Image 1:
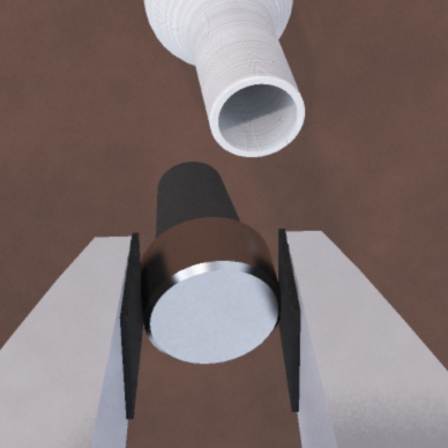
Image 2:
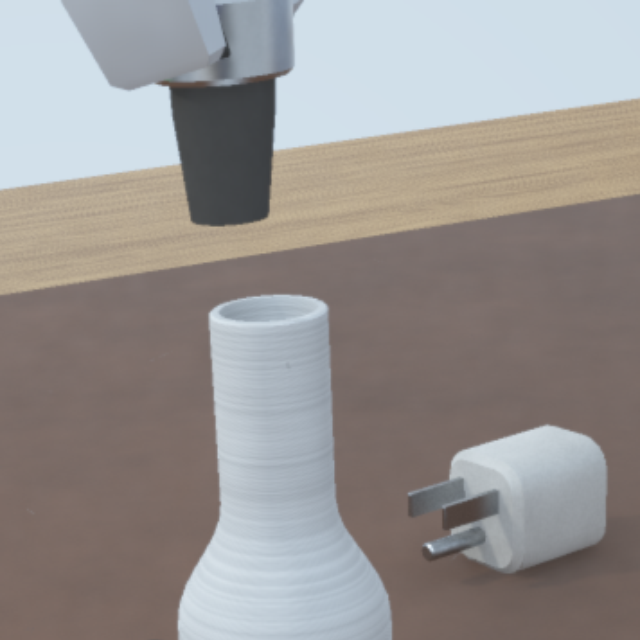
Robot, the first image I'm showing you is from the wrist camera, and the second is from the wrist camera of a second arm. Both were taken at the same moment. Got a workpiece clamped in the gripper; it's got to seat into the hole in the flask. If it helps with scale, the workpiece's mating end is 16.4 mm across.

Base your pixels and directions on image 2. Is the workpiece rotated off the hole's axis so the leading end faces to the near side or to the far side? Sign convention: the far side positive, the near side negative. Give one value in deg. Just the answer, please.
0
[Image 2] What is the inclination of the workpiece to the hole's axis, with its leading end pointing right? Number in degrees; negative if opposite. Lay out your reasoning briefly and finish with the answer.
Leading end at (230,217)
30 mm back along its center line: (218,26)
If it were straight, that would be at (218,26)
The difference has a component of 0.0 px left
At about 6.47 px/mm, that's 0.0 / 6.47 = 0.0 mm
Its rear end leans asin(0.0 / 30) = 0° that way
So: 0
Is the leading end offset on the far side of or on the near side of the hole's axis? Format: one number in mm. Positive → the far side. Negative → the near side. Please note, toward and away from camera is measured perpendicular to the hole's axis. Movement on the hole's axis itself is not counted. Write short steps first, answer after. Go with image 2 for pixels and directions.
Image 2: leading end at (230,217), hole at (268,309)
Image 1: leading end at (190,188), hole at (258,118)
Let g be the gap along the axis, d the offset away from image 2's camera, and s the offset to the right in image 2
s ≈ -5.5 mm
In image 2 it looks 14.9 mm out along the axis: 0.97 g + 0.24 d = 14.9
In image 1 it looks -16.6 mm across the axis (right is positive): 0.99 d + 0.17 s = -16.6
Solving: g = 19.3 mm, d = -15.8 mm
So: -15.8
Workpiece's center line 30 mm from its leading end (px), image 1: (210,296)
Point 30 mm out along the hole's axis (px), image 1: (286,206)
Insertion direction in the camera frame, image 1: [-0.19, -0.56, 0.80]
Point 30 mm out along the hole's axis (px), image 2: (259,133)
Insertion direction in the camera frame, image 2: [0.09, 0.93, 0.35]
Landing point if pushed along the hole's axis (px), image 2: (236,334)
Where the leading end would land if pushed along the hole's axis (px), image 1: (179,132)
